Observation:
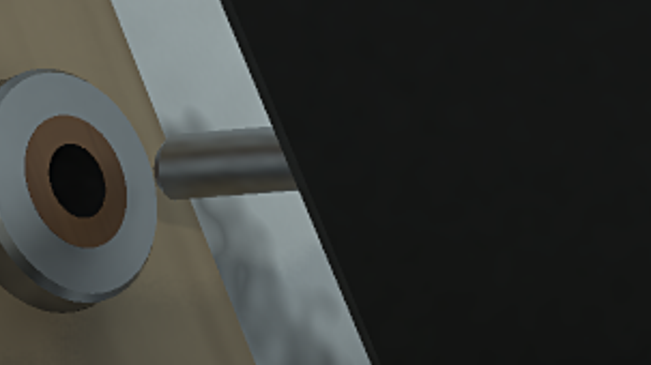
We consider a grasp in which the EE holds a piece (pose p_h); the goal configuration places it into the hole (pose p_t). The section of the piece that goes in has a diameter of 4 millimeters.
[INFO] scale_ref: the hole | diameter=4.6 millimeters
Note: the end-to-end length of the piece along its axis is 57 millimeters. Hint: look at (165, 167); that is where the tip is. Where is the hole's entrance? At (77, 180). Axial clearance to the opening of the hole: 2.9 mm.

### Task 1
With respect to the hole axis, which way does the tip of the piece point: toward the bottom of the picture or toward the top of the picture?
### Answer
up
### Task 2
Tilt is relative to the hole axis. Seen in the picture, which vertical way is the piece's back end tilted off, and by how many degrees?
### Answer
Down, 17°
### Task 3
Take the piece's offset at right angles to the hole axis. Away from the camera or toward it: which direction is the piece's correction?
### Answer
Toward the camera.
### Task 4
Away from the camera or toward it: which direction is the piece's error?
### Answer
Away from the camera.
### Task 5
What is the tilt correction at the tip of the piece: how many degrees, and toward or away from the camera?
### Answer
8° away from the camera
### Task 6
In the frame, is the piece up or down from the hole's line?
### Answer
It's down from the line in the frame.
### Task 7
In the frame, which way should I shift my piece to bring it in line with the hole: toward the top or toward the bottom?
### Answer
top
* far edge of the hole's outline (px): (101, 171)
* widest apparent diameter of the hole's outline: 77 px
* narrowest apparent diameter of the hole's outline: 53 px
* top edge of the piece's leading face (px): (163, 145)
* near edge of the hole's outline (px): (51, 190)
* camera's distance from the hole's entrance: 11.4 cm
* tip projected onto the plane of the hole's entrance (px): (125, 183)
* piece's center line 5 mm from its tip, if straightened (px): (234, 140)
